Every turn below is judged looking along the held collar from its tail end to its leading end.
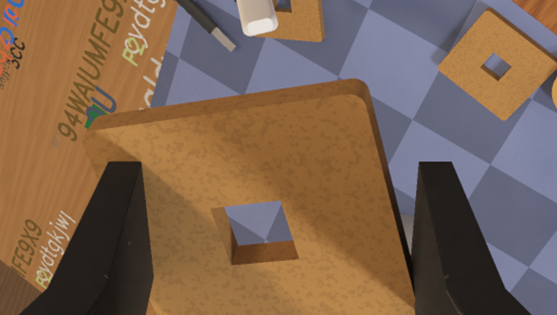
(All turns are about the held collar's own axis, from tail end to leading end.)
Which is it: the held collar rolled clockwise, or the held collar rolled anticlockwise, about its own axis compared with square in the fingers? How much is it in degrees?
15° anticlockwise
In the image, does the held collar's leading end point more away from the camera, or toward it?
Away
